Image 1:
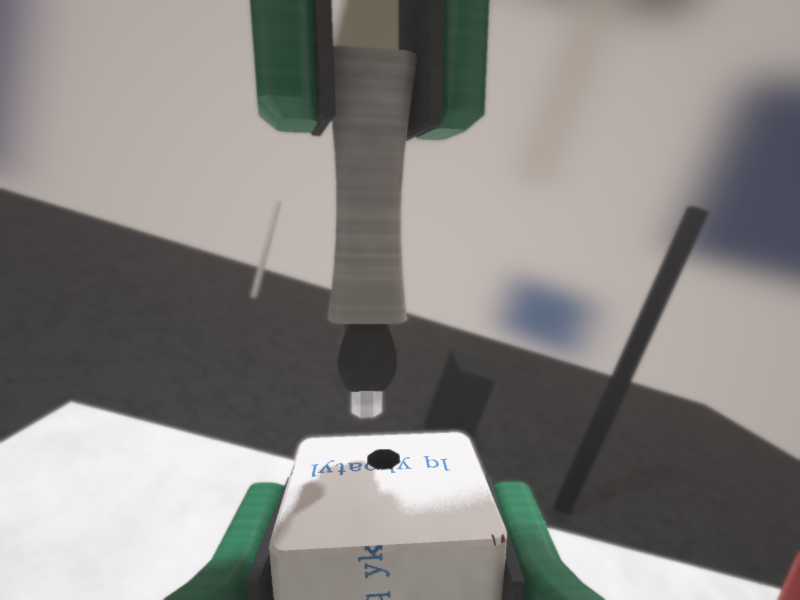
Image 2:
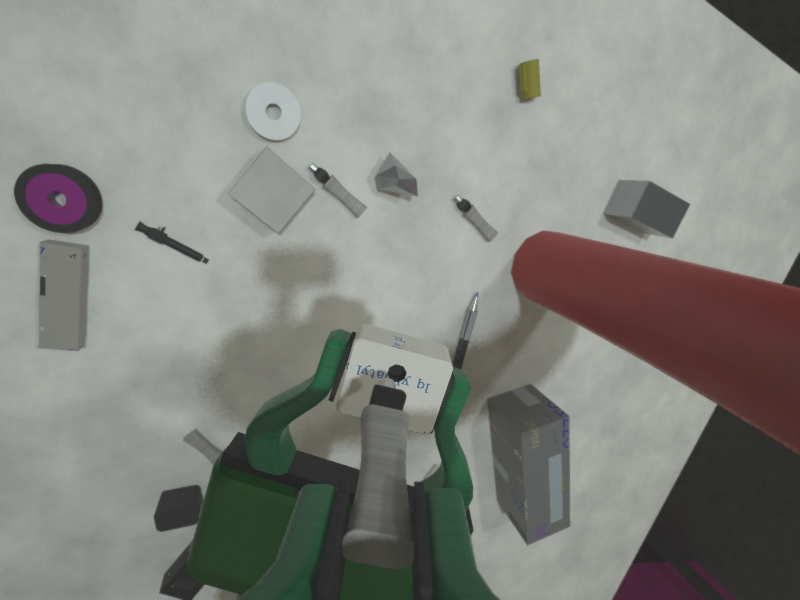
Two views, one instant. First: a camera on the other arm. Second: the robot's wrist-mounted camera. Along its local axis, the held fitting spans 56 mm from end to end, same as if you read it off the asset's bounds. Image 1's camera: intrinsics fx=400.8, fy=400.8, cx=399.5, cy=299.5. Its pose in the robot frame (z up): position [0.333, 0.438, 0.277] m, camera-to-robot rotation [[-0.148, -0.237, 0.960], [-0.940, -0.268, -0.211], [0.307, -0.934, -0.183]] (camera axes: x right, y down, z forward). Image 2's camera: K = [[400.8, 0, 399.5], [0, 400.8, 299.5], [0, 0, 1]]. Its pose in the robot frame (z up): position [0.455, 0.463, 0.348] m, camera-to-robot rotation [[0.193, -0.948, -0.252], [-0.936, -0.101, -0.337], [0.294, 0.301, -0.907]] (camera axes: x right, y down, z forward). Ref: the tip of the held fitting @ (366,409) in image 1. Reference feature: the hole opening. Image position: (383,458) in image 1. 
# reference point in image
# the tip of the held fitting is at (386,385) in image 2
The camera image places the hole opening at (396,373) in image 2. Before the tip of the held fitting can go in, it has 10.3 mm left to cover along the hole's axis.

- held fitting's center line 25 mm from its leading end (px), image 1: (368,273)
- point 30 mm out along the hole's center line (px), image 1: (381,302)
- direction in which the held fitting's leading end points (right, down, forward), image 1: [-0.03, 0.96, 0.28]
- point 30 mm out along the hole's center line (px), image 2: (394,423)
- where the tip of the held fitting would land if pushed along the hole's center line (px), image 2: (388,371)
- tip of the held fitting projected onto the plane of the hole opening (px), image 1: (367,459)
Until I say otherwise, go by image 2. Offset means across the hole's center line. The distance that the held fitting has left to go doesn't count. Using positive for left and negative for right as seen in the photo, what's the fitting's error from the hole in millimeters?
+3 mm
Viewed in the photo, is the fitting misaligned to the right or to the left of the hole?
Left
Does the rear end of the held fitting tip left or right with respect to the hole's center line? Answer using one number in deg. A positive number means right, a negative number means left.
1.2
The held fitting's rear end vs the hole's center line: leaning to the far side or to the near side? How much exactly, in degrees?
far side, 2.9°
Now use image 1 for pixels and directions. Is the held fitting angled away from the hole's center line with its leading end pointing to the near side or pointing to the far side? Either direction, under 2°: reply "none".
far side
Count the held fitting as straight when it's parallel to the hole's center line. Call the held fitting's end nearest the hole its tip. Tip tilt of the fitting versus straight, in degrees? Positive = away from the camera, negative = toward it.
+2.6°
